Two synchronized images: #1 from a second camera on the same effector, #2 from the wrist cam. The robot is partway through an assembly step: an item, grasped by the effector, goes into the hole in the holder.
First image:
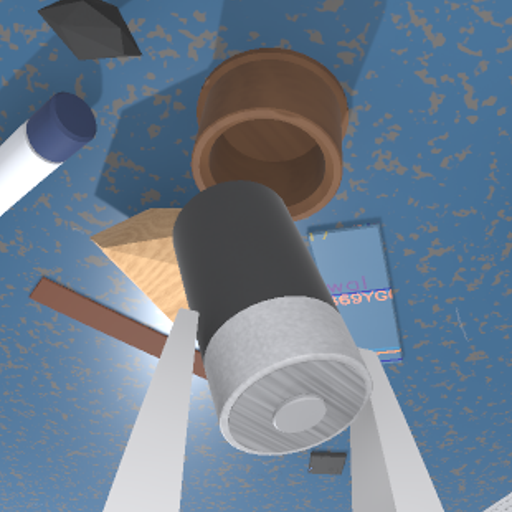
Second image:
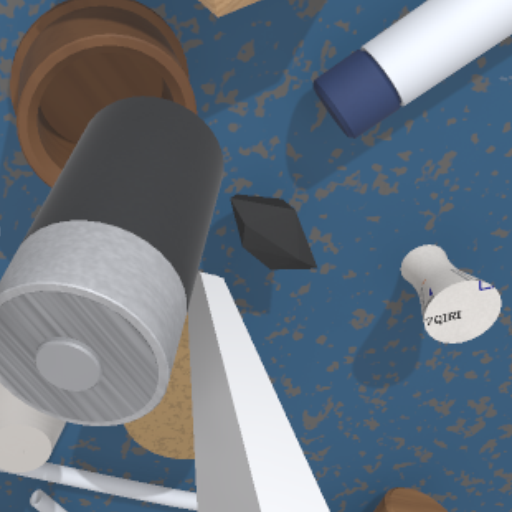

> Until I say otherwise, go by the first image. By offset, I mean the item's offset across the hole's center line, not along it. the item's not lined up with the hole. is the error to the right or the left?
to the left
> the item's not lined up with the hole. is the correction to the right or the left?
to the right
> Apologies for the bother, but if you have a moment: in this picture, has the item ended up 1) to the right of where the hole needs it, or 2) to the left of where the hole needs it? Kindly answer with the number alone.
2
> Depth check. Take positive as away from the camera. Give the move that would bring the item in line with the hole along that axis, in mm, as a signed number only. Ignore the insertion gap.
-1.5
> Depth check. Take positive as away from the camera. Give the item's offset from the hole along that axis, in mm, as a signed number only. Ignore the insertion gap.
+1.5
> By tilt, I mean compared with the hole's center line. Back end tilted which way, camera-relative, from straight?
Toward the camera.
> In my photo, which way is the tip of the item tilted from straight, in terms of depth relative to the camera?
Away from the camera
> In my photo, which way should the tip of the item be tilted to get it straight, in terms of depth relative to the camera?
Toward the camera
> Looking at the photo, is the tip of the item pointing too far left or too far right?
It's pointing too far left.
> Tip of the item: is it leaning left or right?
Left.
